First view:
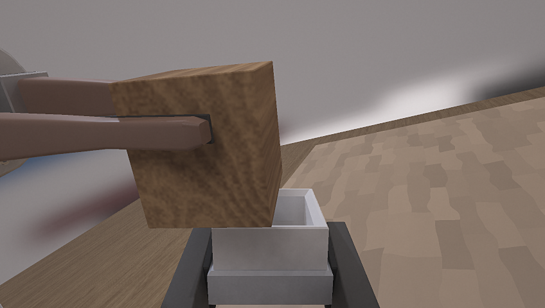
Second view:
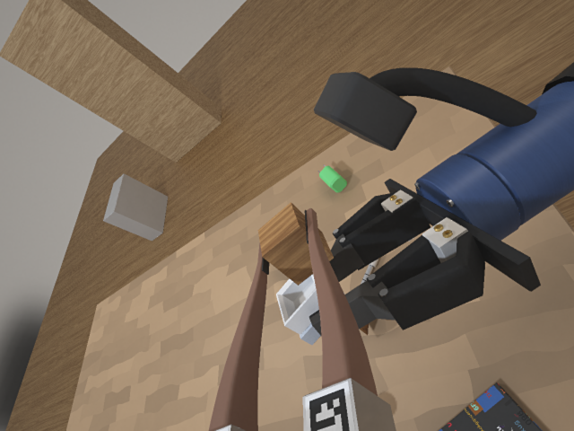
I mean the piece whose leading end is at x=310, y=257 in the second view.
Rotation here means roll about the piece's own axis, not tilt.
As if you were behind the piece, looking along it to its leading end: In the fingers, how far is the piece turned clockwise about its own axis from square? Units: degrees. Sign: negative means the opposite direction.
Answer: -11.7
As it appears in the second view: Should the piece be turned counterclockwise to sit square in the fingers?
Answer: no
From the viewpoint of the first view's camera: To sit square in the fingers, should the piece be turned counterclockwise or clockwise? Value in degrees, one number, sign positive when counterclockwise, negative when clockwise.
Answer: -11.7
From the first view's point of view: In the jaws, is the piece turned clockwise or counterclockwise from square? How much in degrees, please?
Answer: 11.7° counterclockwise
